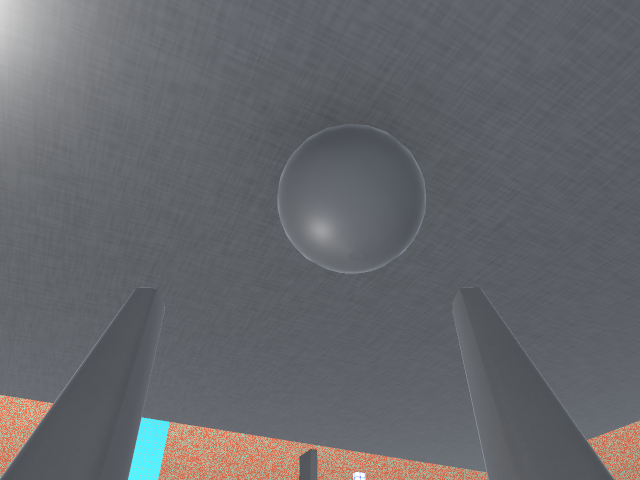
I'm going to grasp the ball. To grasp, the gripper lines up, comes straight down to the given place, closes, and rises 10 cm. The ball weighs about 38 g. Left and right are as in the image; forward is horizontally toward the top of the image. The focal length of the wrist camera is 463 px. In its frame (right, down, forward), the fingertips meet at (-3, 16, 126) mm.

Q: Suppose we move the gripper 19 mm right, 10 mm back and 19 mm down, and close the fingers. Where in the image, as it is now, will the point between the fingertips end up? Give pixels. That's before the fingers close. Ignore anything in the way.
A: (369, 263)

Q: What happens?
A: It slips out as the fingers close.

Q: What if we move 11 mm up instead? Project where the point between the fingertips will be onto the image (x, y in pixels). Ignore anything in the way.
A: (309, 332)

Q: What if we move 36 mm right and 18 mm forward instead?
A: (456, 253)

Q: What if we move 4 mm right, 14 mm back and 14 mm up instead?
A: (324, 367)

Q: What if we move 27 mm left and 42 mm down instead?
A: (228, 193)
